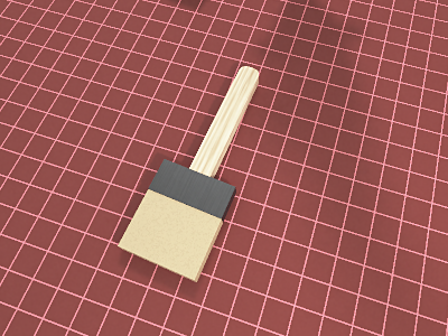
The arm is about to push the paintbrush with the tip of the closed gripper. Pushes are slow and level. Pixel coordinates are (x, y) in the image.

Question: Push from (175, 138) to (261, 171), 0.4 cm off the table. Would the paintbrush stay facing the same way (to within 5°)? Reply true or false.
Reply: false
